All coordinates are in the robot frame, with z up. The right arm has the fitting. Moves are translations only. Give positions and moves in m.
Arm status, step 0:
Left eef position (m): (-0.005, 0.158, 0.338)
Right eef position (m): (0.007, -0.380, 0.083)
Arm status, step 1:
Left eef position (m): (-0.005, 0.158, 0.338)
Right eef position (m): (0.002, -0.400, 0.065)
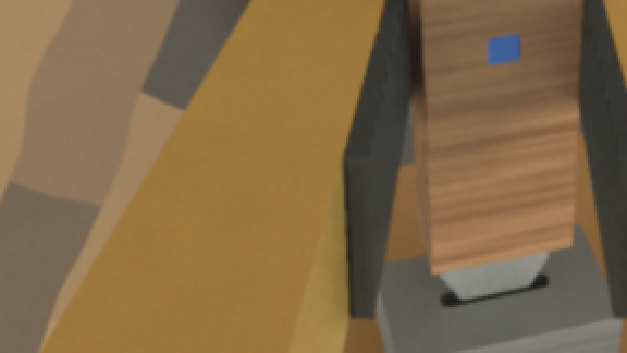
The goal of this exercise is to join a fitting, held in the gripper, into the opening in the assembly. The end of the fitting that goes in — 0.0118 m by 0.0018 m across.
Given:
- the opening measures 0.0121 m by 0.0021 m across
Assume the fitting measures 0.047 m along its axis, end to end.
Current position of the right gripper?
(0.002, -0.400, 0.065)
